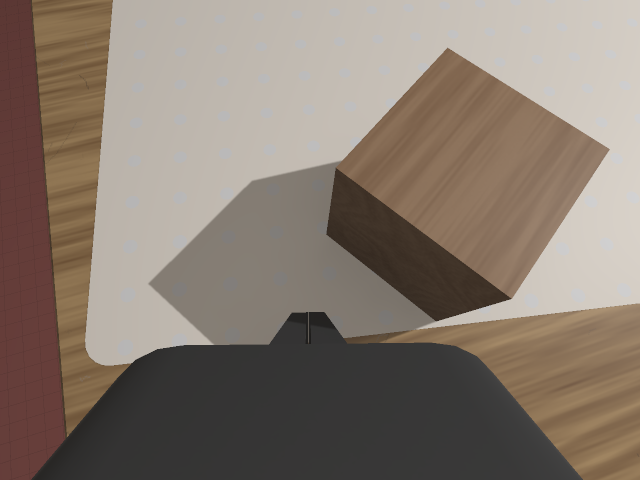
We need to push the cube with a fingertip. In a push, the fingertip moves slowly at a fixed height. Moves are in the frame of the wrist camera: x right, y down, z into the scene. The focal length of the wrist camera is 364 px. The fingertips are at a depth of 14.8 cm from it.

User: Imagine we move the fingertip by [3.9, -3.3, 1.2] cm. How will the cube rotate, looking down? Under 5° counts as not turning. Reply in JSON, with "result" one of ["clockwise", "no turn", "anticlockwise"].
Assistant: {"result": "no turn"}

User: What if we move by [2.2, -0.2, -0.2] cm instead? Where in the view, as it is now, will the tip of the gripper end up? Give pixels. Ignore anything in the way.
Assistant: [364, 318]

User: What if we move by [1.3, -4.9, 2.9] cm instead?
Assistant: [336, 208]

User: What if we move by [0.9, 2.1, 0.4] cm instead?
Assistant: [329, 370]

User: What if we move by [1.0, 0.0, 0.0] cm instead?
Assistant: [333, 323]
